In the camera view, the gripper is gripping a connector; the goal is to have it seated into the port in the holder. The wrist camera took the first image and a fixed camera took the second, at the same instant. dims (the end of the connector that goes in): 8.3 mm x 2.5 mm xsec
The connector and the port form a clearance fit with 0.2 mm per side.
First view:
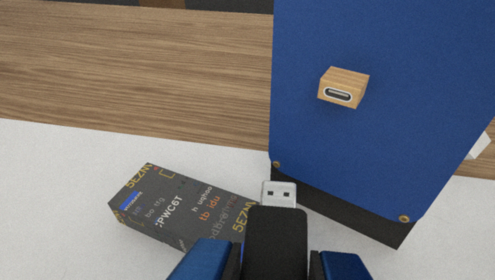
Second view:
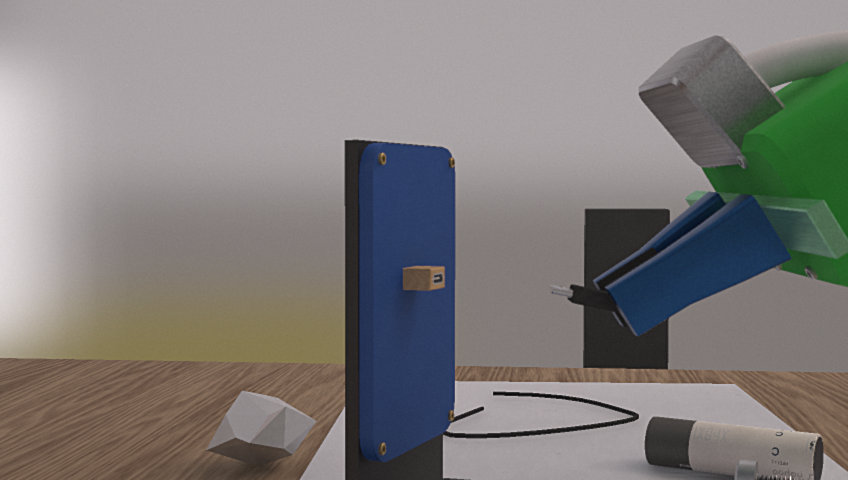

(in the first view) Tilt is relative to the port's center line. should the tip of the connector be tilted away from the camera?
yes

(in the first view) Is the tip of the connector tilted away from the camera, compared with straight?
No

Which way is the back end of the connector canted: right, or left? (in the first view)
It's canted right.

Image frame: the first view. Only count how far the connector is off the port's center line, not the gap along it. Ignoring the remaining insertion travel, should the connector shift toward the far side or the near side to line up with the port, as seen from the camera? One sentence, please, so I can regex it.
It should shift toward the near side.

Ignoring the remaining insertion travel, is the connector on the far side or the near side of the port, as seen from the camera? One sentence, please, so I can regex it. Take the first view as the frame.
It is on the far side.

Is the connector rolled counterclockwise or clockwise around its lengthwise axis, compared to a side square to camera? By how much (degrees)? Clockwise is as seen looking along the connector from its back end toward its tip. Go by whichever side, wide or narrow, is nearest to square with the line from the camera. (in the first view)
0°

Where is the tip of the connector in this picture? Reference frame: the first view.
(279, 183)

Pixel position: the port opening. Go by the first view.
(337, 94)

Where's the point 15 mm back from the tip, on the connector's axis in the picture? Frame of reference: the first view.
(275, 247)

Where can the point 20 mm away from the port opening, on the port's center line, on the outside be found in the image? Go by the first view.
(314, 127)

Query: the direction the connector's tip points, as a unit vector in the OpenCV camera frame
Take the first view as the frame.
[0.12, -0.81, 0.58]

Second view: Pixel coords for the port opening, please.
(437, 278)

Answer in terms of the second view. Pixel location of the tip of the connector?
(551, 289)

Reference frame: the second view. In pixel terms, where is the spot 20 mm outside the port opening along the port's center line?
(491, 280)

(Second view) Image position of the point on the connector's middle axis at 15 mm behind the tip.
(594, 298)

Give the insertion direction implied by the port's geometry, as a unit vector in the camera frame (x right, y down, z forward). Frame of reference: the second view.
[-0.92, -0.02, 0.40]

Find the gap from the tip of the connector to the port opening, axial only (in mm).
41.3

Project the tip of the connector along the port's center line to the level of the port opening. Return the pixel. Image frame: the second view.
(437, 284)

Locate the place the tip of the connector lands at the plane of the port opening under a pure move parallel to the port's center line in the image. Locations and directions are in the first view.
(336, 100)
